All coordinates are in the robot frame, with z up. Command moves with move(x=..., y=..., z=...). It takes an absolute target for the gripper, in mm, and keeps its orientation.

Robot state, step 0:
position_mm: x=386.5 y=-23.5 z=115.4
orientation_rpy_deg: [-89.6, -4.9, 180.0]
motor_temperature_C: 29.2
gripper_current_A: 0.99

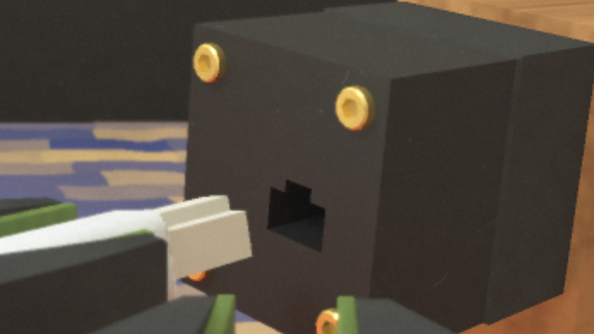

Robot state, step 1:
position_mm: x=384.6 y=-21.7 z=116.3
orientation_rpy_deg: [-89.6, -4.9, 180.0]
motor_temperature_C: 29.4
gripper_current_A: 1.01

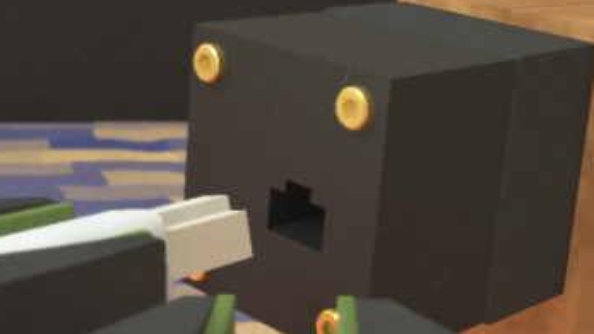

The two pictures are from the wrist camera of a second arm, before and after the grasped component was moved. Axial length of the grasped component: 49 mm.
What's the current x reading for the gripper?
384.6 mm
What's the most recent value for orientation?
[-89.6, -4.9, 180.0]
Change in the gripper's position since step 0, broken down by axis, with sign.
x=-1.9 y=1.8 z=0.9
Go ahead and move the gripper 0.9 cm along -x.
move(x=375.6, y=-21.7, z=116.3)
